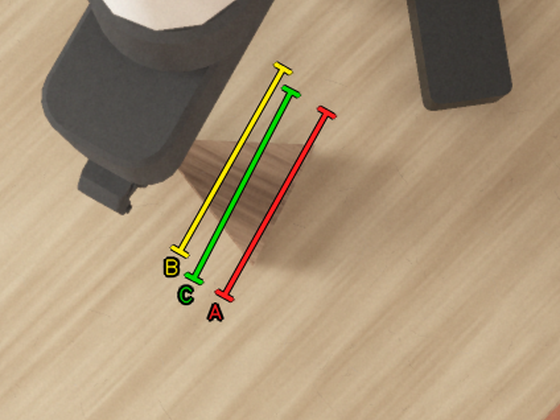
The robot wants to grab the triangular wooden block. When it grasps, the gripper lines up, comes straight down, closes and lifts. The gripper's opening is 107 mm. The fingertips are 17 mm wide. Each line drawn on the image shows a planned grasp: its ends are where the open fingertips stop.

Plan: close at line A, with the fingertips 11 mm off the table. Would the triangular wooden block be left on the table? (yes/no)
no
